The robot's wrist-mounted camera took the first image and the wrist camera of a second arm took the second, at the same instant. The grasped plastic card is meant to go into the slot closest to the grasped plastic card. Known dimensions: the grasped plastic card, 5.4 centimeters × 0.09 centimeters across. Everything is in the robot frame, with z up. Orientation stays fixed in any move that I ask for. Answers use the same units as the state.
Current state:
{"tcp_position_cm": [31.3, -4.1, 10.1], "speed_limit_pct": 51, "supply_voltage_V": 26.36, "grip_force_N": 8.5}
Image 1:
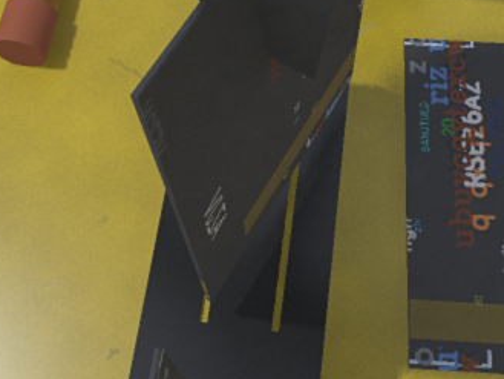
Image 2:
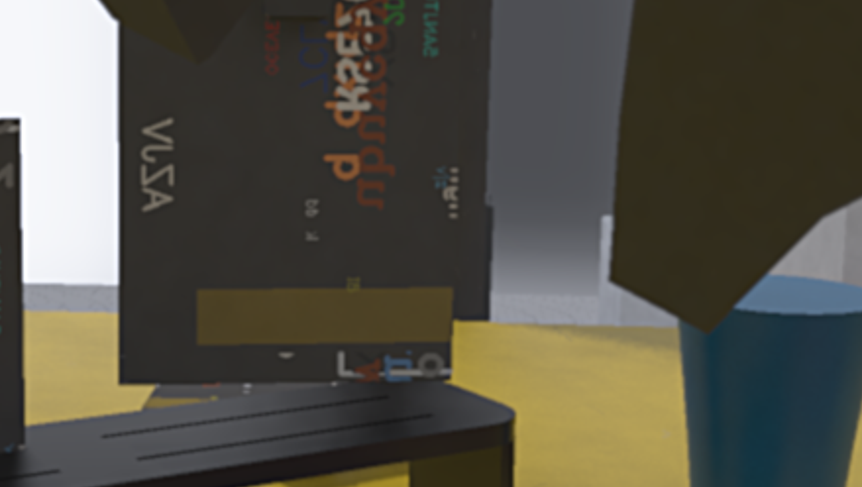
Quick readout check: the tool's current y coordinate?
-4.1 cm

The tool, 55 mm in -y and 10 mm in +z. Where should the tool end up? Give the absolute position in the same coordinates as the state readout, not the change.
[31.3, -9.6, 11.1]
